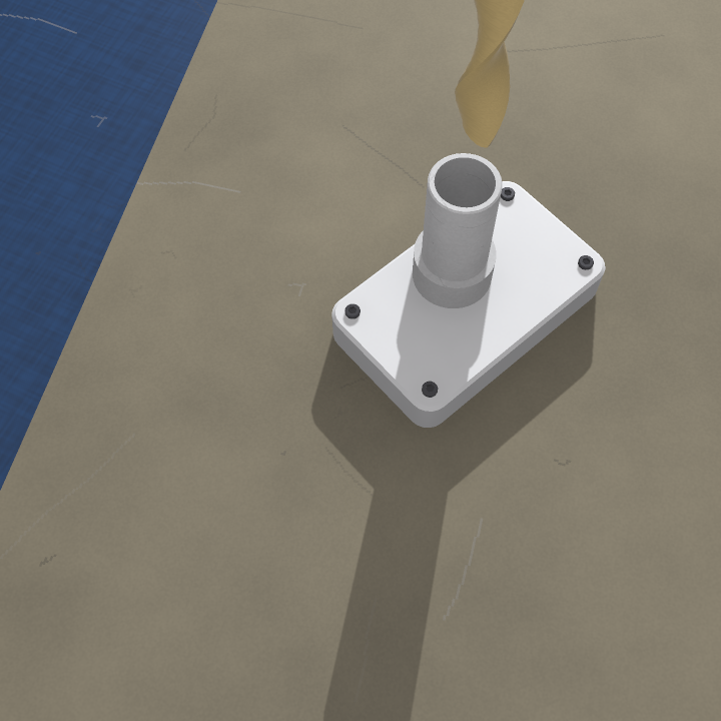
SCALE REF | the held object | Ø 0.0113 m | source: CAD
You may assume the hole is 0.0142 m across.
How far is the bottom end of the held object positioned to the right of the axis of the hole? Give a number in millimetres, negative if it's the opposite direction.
0.9
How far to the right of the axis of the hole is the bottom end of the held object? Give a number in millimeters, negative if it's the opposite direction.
0.9
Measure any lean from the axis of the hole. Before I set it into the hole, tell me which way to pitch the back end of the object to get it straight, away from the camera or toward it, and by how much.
Toward the camera by 7°
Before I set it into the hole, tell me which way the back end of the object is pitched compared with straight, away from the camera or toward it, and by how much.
Away from the camera by 7°
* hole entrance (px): (464, 182)
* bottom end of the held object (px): (476, 130)
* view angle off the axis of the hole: 37 degrees
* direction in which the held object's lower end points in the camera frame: [-0.01, 0.55, 0.83]
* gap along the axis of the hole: 18.5 mm
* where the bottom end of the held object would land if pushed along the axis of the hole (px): (468, 182)
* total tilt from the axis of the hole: 7 degrees
